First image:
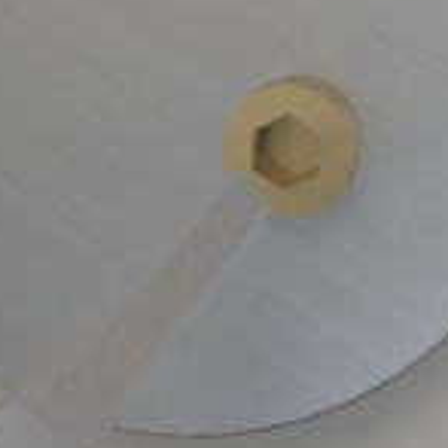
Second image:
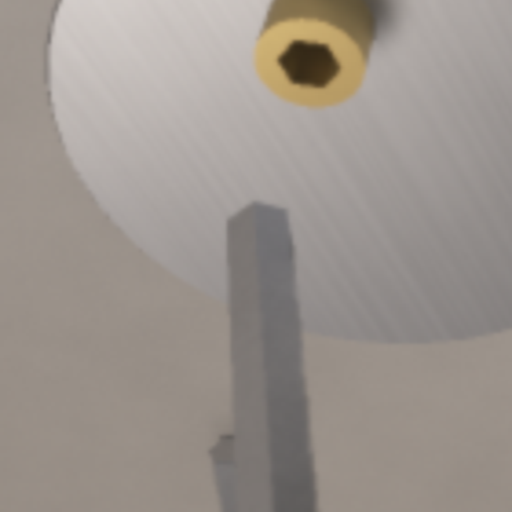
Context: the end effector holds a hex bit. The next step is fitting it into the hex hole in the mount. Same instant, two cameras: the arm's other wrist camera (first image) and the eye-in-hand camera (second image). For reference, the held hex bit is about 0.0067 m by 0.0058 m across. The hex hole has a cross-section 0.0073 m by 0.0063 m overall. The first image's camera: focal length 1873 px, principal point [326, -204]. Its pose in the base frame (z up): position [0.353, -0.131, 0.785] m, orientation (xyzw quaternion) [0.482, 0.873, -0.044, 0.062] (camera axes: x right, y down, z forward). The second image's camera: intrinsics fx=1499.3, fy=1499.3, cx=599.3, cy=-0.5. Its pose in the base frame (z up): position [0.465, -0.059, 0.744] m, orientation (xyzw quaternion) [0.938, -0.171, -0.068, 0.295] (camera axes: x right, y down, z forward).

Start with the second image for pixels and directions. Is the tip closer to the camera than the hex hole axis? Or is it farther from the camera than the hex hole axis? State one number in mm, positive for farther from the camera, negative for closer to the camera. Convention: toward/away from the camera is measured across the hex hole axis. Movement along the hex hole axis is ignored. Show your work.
The second image: tip at [259, 225], hex hole at [309, 64]
The first image: tip at [232, 206], hex hole at [286, 152]
Let g be the gap along the axis, d the offset away from the second image's camera, and s the offset to the right in the second image
s ≈ -0.1 mm
In the second image it looks 16.4 mm out along the axis: 0.64 g + 0.77 d = 16.4
In the first image it looks 0.0 mm across the axis (down is positive): -0.88 d - 0.47 s = 0.0
Solving: g = 25.6 mm, d = 0.1 mm
So: 0.1
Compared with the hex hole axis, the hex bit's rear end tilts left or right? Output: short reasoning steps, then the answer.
Tip at [259, 225]
30 mm back along its center line: [274, 454]
If it were straight, that would be at [180, 485]
The difference has a component of 80.8 px right
At about 12.55 px/mm, that's 80.8 / 12.55 = 6.4 mm
Its rear end leans asin(6.4 / 30) = 12° that way, so its tip points left
So: right
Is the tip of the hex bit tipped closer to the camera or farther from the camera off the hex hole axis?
farther
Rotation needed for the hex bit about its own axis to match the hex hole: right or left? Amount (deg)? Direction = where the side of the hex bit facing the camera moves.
18° left
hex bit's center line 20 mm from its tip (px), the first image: [133, 324]
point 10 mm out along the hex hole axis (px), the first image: [267, 171]
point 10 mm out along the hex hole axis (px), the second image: [291, 122]
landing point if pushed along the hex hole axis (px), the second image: [308, 64]
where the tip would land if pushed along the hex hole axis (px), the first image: [287, 151]
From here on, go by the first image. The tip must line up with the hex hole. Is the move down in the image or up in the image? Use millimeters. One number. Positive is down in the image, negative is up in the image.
0.1
